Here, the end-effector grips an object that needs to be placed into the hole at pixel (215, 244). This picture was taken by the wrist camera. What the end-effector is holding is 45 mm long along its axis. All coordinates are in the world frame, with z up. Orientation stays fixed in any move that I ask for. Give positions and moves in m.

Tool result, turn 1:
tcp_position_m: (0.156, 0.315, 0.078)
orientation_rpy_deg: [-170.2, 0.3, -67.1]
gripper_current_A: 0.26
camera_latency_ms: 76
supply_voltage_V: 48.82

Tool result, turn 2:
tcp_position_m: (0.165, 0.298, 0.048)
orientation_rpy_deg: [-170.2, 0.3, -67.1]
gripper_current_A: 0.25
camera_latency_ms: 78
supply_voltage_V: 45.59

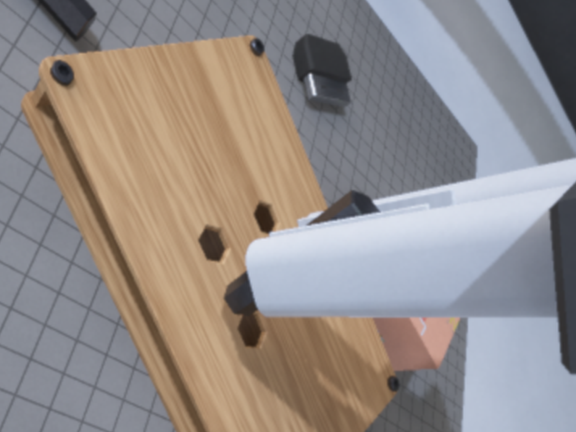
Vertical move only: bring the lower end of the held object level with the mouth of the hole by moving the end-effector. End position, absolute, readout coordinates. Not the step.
(0.165, 0.298, 0.040)
